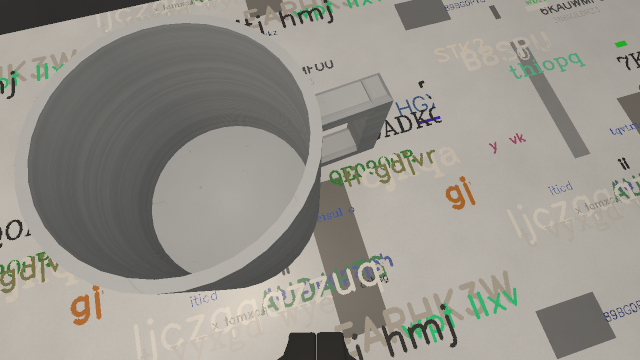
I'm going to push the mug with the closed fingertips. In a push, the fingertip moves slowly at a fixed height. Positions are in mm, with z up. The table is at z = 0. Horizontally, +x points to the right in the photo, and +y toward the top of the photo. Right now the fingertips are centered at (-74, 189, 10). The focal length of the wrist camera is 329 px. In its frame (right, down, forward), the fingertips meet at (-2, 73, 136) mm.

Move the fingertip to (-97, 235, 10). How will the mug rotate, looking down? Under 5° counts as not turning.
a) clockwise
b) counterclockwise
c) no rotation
c

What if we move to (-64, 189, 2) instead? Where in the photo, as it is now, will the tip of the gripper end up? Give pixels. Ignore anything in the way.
(338, 351)
